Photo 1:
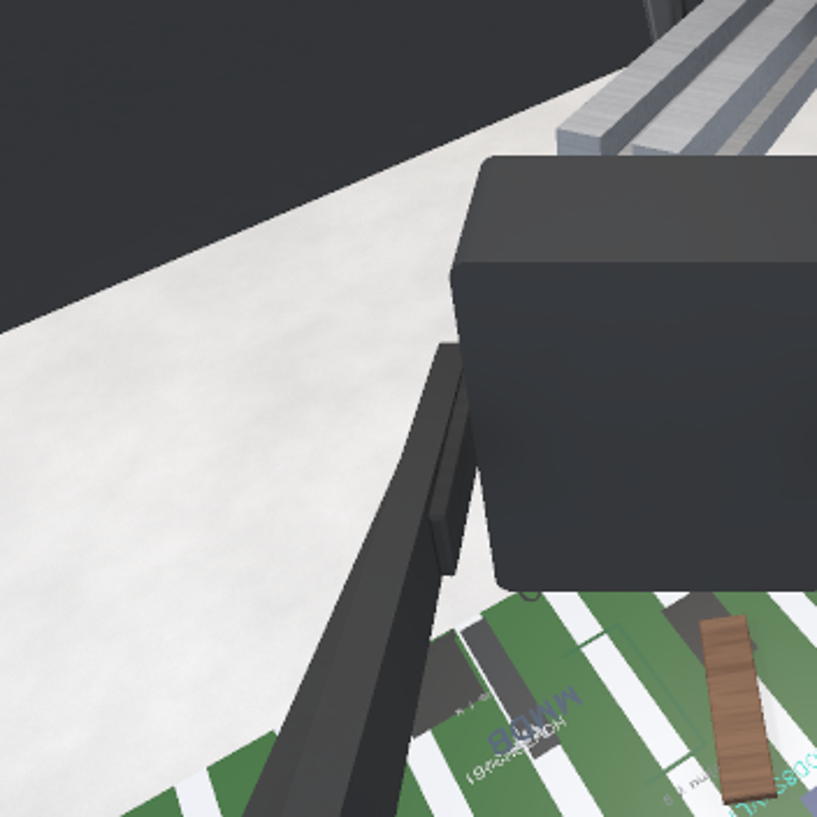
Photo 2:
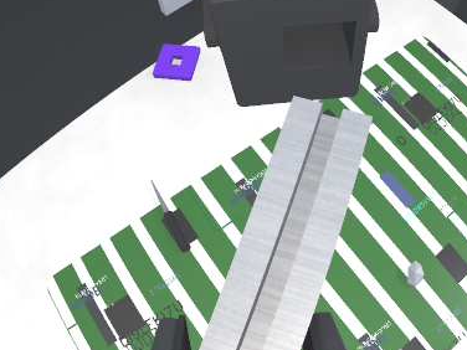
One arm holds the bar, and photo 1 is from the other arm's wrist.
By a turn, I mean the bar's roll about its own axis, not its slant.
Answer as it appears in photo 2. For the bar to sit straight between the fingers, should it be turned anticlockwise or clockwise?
clockwise
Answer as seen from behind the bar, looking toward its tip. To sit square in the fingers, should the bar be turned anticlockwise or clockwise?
clockwise
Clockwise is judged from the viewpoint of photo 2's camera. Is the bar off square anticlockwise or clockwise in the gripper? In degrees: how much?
anticlockwise, 10°
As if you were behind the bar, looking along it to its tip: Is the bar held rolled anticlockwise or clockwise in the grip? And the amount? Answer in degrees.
anticlockwise, 10°
